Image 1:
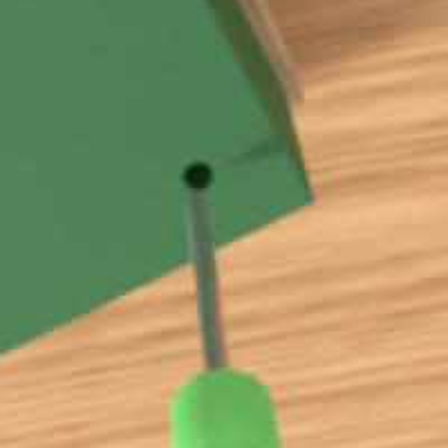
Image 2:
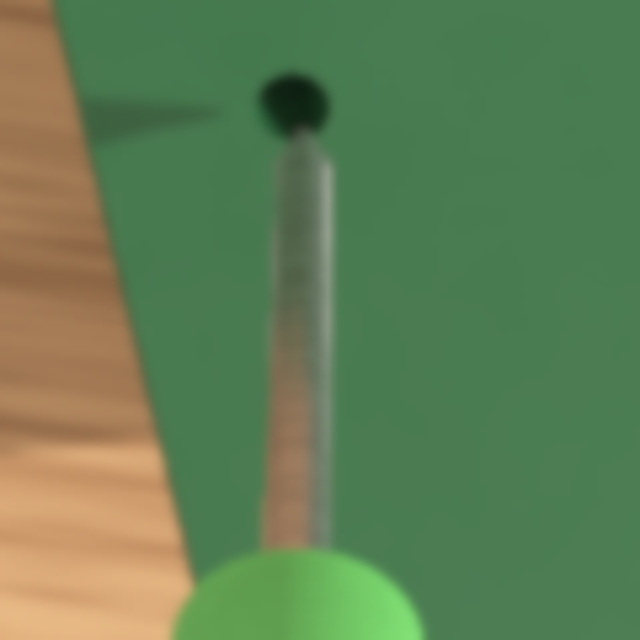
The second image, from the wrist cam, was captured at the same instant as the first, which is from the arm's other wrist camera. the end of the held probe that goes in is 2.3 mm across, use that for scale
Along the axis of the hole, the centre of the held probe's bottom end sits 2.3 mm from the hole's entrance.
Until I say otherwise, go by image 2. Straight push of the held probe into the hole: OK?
Yes. It's lined up and straight, so push it straight in.
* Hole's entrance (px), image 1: (198, 176)
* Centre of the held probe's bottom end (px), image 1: (195, 189)
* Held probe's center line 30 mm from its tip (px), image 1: (216, 361)
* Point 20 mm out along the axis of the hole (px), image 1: (211, 279)
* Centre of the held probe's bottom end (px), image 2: (302, 130)
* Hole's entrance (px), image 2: (292, 107)
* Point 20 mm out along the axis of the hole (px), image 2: (287, 349)
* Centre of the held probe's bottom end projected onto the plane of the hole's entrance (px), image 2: (303, 105)
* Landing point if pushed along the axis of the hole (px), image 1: (194, 178)
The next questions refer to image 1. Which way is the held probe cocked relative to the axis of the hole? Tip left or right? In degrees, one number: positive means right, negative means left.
0.0
